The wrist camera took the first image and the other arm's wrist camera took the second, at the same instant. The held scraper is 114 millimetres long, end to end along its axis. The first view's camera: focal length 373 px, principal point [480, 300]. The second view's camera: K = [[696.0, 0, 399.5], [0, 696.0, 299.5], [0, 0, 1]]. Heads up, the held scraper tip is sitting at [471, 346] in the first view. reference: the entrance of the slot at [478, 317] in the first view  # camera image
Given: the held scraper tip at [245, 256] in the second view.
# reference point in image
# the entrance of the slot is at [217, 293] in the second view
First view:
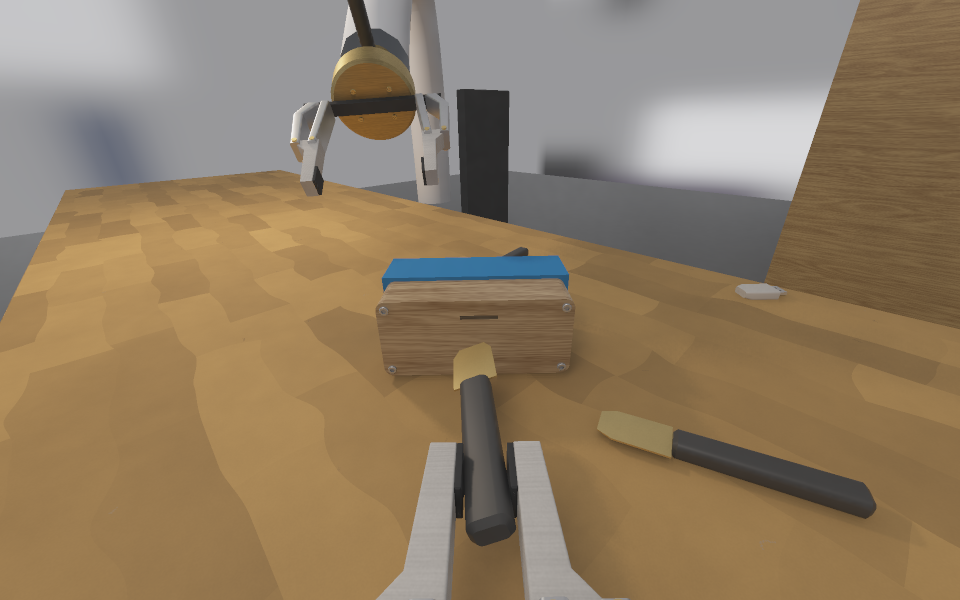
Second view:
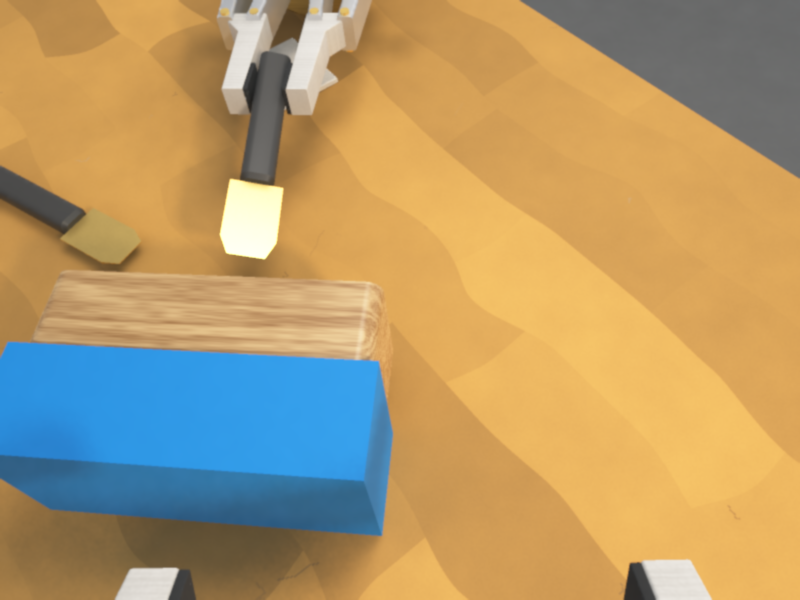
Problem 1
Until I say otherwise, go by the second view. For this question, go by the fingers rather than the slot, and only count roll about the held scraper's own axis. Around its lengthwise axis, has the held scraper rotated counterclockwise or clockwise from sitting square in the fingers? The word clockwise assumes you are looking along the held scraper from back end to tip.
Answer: counterclockwise
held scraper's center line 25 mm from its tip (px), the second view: [253, 206]
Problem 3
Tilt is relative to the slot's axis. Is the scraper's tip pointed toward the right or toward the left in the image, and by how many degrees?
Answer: Toward the right, 5.3°
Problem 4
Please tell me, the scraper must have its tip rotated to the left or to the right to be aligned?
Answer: To the left.
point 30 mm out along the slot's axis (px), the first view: [478, 343]
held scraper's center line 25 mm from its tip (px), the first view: [474, 370]
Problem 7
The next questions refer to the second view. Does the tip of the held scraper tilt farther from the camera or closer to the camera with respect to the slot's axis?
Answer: farther
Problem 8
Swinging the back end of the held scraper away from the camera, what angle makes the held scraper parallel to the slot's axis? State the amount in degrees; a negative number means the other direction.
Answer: 1.8
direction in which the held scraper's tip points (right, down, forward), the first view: [-0.07, -0.37, 0.92]
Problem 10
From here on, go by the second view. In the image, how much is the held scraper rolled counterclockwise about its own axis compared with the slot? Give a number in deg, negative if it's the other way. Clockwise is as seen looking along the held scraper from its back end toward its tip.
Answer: 18.6
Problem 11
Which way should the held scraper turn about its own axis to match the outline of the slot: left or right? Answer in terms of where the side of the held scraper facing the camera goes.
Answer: left
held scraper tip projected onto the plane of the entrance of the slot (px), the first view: [472, 326]
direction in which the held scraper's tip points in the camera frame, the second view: [-0.02, 0.87, -0.49]
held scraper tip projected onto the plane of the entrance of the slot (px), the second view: [233, 303]
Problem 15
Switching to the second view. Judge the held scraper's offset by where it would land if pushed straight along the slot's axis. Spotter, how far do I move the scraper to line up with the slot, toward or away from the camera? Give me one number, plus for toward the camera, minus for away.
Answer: +4 mm
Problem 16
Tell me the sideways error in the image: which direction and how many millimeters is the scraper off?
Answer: Right, 7 mm
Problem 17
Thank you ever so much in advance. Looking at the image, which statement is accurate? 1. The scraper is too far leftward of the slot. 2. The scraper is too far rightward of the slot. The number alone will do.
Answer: 2
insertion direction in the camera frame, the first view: [0.00, -0.44, 0.90]
